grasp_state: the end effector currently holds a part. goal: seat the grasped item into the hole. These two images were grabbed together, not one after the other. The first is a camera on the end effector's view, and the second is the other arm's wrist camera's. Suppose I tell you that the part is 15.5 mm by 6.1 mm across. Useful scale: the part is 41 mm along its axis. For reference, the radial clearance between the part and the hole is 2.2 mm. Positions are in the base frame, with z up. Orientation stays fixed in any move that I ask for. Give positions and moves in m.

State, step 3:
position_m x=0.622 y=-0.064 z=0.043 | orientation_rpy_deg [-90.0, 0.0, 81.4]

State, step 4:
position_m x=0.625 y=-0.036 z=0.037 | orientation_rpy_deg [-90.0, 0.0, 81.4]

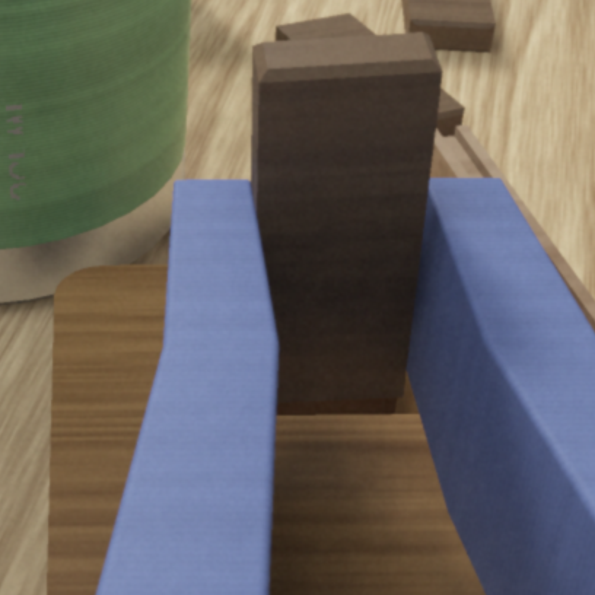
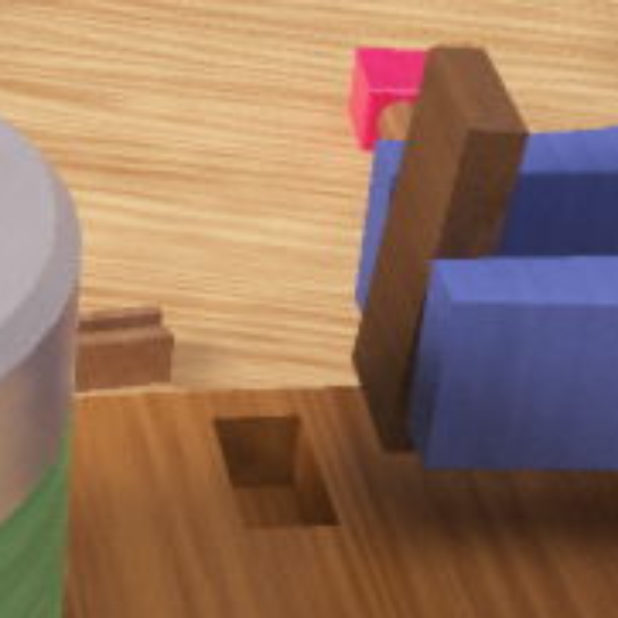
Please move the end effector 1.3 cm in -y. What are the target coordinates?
x=0.625 y=-0.049 z=0.037

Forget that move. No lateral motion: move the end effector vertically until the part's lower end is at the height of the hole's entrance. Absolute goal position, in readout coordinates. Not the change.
x=0.625 y=-0.036 z=0.027

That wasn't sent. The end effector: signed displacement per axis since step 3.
x=0.003 y=0.028 z=-0.006
